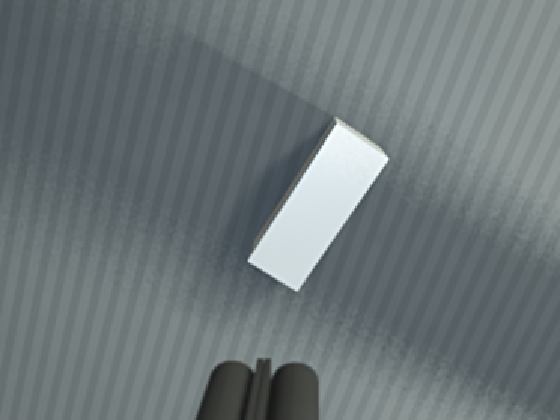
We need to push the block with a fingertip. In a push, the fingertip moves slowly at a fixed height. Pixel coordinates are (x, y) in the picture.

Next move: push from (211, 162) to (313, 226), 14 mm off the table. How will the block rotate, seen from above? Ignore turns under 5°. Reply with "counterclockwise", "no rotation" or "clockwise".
counterclockwise
